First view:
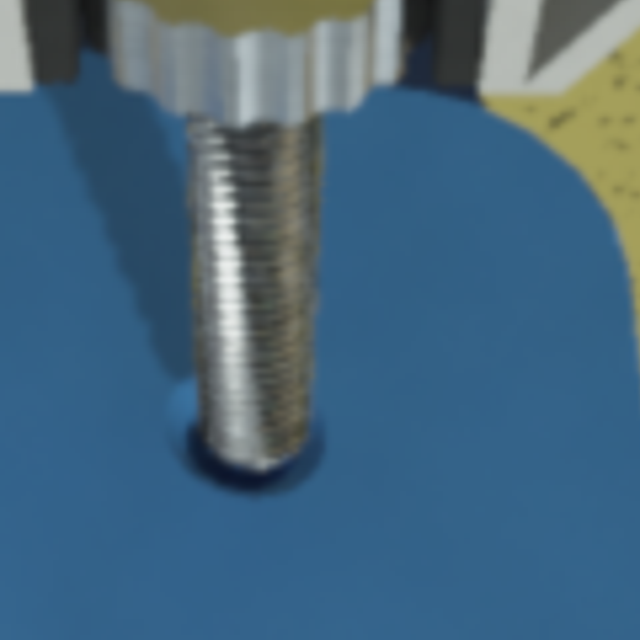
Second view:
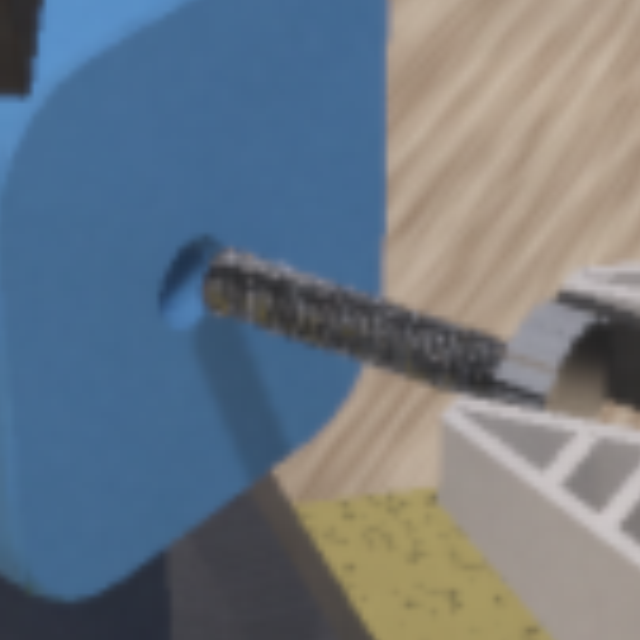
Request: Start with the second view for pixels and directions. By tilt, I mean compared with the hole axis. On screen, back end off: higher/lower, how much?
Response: Higher, 7°

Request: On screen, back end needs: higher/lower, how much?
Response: Lower, 7°

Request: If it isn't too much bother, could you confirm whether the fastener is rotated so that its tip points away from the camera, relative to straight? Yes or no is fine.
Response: No

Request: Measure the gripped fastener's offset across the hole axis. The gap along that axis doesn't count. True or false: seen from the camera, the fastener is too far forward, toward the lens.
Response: True

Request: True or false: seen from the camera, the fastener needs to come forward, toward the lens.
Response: False

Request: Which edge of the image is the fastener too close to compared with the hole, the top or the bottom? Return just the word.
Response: top

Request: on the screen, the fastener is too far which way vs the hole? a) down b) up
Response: b
